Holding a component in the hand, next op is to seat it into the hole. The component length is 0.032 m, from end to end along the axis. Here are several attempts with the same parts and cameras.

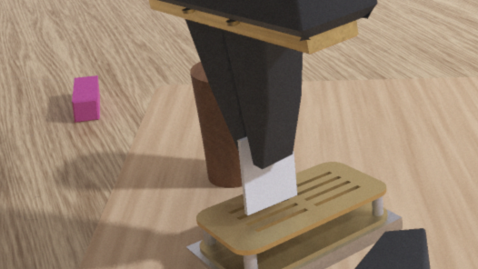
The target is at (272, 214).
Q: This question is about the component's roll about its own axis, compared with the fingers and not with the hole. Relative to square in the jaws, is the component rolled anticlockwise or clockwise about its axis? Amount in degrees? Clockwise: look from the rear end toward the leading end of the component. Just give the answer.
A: 0°
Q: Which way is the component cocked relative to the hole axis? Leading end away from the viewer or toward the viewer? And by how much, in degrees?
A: 0°
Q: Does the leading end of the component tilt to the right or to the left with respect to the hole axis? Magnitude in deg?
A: 0°
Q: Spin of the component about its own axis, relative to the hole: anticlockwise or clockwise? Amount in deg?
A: 0°
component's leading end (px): (271, 204)
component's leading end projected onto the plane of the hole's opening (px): (272, 214)
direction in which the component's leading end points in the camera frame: [0.04, 0.97, 0.23]

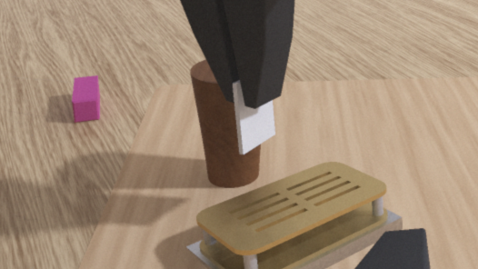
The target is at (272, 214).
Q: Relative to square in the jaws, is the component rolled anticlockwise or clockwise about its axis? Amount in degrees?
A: anticlockwise, 14°
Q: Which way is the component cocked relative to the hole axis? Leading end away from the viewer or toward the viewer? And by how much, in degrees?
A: 0°
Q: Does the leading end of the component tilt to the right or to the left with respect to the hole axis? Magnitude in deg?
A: 0°
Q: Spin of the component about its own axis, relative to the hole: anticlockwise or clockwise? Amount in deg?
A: anticlockwise, 23°
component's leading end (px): (258, 144)
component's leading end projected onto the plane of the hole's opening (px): (262, 187)
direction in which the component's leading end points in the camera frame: [0.04, 0.97, 0.23]

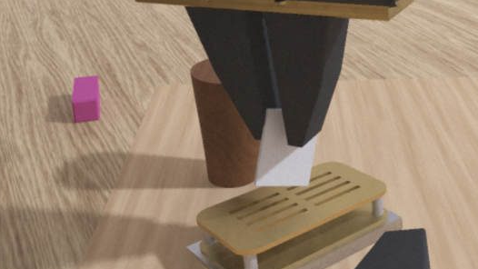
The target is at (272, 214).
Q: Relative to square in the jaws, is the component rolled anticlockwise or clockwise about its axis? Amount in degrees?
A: clockwise, 30°
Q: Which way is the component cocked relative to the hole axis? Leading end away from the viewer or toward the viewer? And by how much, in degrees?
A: toward, 8°
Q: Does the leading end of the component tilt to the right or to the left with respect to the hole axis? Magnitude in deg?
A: left, 14°
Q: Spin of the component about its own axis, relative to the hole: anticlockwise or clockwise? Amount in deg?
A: clockwise, 10°
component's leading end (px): (281, 185)
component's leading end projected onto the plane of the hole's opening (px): (283, 209)
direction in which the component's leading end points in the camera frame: [-0.17, 0.98, 0.04]

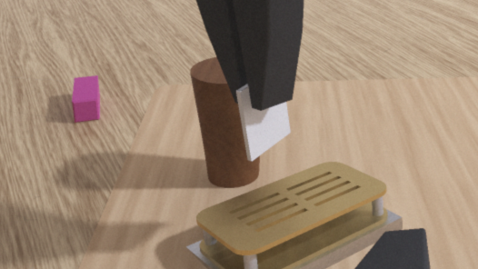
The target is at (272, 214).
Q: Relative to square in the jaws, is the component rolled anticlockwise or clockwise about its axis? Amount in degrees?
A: anticlockwise, 13°
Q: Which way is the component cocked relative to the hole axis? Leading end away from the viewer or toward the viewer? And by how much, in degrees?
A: away, 10°
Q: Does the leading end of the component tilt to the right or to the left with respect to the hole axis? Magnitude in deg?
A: right, 3°
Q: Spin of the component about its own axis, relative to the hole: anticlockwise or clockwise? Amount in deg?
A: anticlockwise, 15°
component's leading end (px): (269, 146)
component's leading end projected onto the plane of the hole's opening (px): (275, 206)
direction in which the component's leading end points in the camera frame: [0.06, 0.91, 0.40]

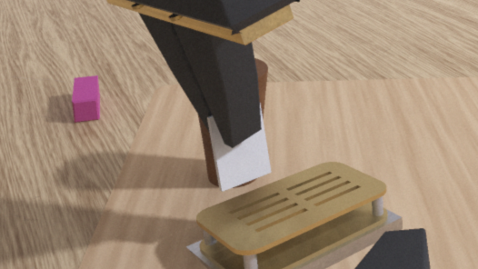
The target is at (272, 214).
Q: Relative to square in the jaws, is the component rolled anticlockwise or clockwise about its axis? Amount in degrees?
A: 0°
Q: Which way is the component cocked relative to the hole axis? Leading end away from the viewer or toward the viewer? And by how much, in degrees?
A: toward, 5°
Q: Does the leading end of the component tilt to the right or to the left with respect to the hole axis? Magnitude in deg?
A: right, 4°
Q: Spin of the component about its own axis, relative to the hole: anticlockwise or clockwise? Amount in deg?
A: 0°
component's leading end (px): (246, 181)
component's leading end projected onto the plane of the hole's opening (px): (248, 202)
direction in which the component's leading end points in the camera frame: [0.13, 0.98, 0.15]

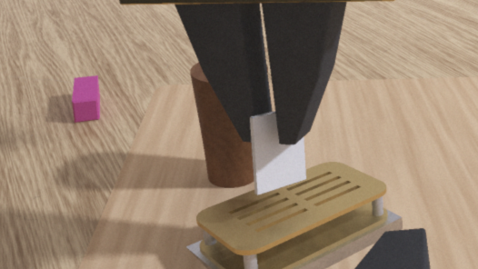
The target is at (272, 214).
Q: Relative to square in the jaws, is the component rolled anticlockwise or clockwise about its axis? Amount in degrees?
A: clockwise, 28°
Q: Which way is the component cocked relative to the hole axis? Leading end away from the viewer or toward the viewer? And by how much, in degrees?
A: toward, 6°
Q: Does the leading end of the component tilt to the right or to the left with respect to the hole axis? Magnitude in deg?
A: left, 1°
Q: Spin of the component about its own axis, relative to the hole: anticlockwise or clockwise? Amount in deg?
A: anticlockwise, 1°
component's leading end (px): (281, 186)
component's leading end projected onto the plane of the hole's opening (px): (283, 210)
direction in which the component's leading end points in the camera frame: [0.04, 0.99, 0.12]

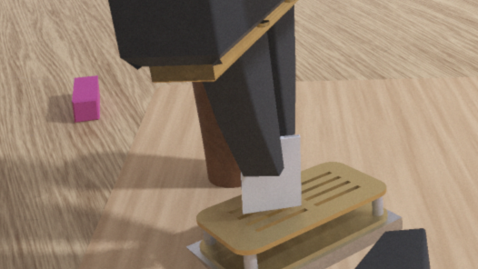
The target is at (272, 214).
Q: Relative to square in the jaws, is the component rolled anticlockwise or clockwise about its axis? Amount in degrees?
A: anticlockwise, 25°
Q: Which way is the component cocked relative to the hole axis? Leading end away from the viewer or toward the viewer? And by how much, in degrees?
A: away, 5°
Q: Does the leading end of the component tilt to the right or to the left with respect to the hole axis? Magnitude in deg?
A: left, 3°
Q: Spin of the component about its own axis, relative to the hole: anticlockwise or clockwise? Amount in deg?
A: clockwise, 25°
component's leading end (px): (272, 208)
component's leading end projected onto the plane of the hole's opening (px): (272, 214)
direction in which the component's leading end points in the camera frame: [-0.02, 0.95, 0.30]
